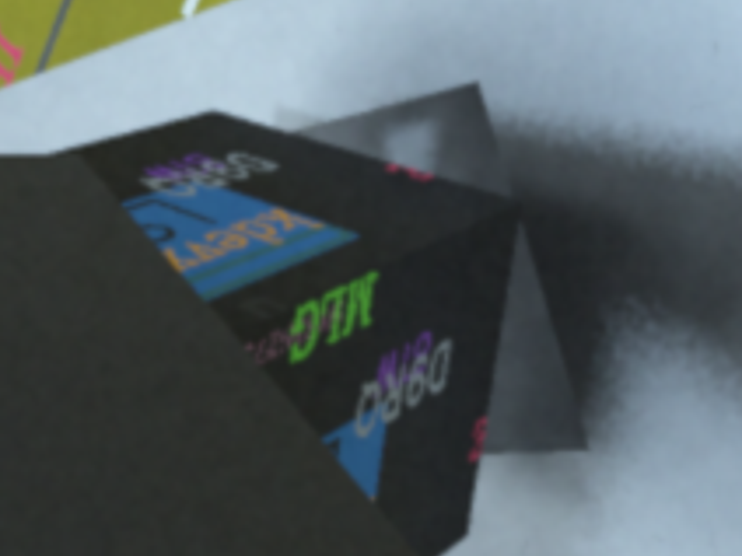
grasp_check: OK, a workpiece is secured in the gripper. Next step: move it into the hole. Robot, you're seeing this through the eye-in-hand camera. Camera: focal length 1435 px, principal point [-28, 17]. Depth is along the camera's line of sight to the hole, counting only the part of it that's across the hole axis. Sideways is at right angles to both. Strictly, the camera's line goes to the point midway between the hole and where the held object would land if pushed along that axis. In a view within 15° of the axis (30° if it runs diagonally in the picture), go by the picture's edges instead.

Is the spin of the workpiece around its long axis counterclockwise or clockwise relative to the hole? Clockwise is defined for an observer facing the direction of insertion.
clockwise
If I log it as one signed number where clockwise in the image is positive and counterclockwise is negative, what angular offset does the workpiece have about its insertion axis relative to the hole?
28°
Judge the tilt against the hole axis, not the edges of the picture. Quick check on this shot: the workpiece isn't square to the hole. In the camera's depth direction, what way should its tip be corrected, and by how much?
Toward the camera, 6°
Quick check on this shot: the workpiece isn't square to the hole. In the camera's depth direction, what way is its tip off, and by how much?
Away from the camera, 6°
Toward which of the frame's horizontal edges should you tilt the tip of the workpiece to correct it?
Toward the bottom edge
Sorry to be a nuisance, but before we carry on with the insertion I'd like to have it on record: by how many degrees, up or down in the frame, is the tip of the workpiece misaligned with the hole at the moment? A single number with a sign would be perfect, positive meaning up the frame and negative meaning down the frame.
+3°
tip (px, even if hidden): [339, 308]
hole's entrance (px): [383, 284]
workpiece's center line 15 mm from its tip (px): [265, 344]
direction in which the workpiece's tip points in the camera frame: [0.70, -0.11, 0.70]
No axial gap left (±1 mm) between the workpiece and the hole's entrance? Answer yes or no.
no
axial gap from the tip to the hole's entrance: 9.4 mm
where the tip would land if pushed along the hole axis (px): [390, 290]
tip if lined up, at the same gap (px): [332, 302]
